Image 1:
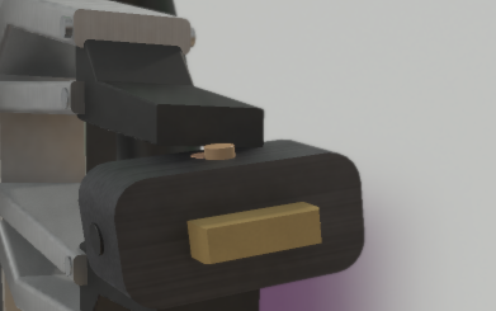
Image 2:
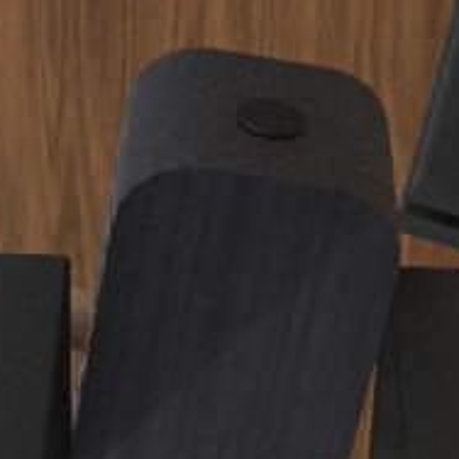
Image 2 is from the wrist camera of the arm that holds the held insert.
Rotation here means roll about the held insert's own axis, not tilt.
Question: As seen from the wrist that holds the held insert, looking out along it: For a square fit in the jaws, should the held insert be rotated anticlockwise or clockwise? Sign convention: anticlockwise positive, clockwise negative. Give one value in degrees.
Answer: 8.2
